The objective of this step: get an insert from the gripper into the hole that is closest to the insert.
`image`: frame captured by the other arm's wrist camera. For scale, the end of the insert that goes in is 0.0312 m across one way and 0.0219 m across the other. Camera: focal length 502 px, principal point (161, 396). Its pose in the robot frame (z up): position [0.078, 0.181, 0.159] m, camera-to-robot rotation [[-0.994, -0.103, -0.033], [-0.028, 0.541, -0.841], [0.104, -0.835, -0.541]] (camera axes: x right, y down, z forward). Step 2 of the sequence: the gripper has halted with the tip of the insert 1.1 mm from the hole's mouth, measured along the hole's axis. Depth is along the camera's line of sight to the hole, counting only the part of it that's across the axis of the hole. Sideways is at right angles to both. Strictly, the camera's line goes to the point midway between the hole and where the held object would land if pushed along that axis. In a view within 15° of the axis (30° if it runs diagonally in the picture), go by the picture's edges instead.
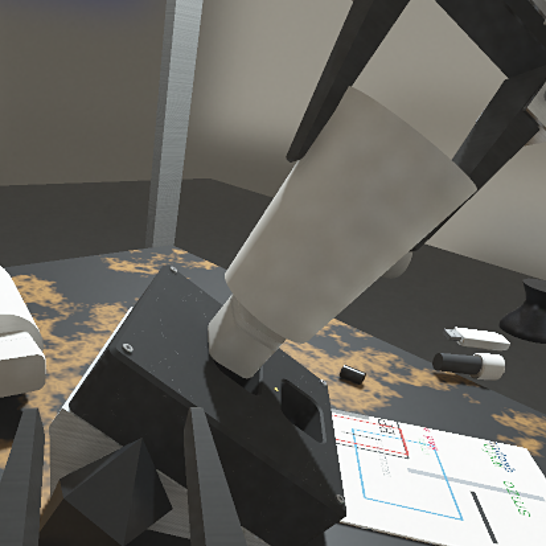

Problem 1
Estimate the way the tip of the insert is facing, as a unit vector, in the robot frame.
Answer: [0.45, -0.05, -0.89]

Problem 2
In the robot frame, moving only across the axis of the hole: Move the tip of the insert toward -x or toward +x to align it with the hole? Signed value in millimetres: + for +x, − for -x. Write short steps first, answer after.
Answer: Move to the right ≈ 7.2 mm, along [-0.80, 0.39, -0.46]
Move further from the camera ≈ 1.8 mm, along [-0.38, -0.92, -0.12]
x: 7.2 × -0.8 + 1.8 × -0.38 = -6.4 mm
So: -6.4

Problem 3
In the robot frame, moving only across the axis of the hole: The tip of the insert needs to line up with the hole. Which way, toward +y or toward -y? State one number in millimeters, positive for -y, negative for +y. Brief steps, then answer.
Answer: Move to the right ≈ 7.2 mm, along [-0.80, 0.39, -0.46]
Move further from the camera ≈ 1.8 mm, along [-0.38, -0.92, -0.12]
y: 7.2 × 0.39 + 1.8 × -0.92 = 1.2 mm
So: -1.2

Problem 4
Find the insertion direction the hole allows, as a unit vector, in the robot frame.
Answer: [0.47, -0.08, -0.88]

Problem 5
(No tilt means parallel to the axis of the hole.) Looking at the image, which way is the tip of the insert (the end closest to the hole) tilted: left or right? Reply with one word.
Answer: right

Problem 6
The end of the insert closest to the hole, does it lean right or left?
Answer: It leans right.

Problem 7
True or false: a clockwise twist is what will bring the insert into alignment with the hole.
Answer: True

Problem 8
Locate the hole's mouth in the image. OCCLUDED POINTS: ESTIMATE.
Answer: (239, 363)

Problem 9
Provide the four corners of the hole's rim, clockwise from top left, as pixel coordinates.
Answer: (221, 331), (262, 361), (259, 398), (213, 364)

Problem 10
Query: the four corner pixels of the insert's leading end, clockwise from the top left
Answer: (207, 323), (243, 346), (249, 381), (209, 357)

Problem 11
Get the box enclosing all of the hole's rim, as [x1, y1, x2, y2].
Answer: [213, 331, 262, 398]

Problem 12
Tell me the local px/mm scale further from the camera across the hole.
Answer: 0.9

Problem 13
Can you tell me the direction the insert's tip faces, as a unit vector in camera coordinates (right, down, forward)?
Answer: [-0.54, 0.67, 0.51]

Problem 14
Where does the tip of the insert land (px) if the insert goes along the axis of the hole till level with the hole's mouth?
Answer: (226, 353)

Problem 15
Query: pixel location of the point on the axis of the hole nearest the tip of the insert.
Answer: (241, 361)

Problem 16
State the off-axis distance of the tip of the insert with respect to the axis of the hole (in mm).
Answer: 7.4
